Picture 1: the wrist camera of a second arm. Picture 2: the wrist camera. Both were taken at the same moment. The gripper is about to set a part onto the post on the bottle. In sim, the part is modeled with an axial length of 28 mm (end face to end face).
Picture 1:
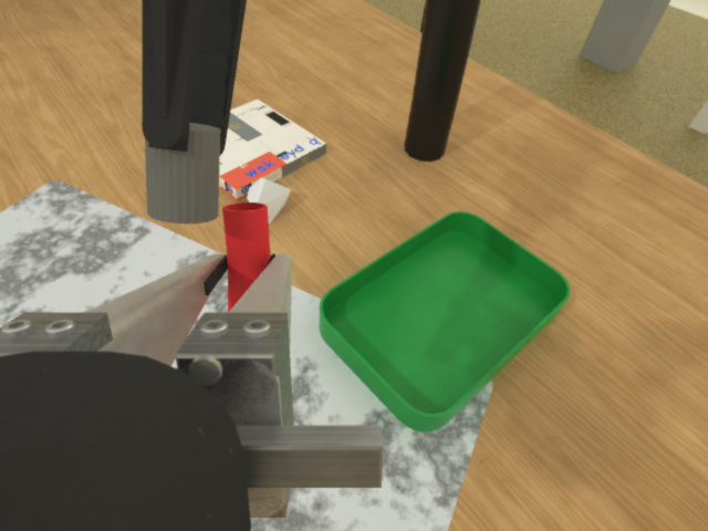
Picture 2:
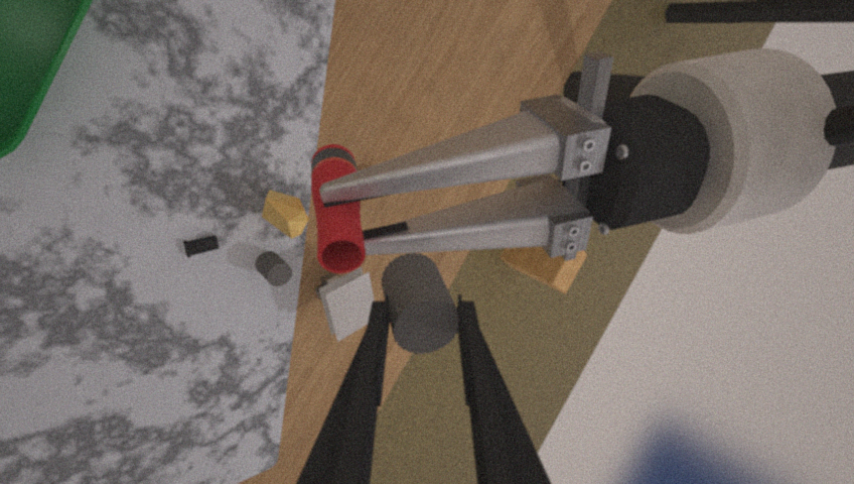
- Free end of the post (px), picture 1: (245, 206)
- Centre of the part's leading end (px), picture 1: (183, 213)
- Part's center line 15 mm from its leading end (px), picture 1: (183, 167)
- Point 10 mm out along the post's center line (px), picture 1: (242, 179)
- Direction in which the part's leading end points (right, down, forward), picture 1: [-0.13, 0.92, 0.36]
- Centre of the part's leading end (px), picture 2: (410, 278)
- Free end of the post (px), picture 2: (341, 256)
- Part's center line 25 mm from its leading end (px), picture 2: (425, 322)
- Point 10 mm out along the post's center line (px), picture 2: (343, 275)
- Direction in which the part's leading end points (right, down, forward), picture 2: [-0.23, -0.48, 0.85]
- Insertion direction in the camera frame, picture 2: [-0.22, -0.59, 0.78]
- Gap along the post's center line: 2.4 mm
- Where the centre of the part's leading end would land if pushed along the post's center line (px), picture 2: (408, 273)
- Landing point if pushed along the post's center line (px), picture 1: (184, 221)
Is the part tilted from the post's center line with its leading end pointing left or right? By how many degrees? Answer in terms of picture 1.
Left, 6.8°
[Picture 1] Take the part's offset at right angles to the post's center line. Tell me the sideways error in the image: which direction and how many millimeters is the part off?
Left, 20.5 mm
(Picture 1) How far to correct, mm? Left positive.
-20.5 mm
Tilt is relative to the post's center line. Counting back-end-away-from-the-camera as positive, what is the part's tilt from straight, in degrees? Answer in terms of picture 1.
-3.6 degrees
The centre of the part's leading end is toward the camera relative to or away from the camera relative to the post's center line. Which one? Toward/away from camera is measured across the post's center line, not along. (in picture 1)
Toward
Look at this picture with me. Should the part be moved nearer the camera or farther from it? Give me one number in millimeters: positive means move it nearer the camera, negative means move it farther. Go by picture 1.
-16.4 mm
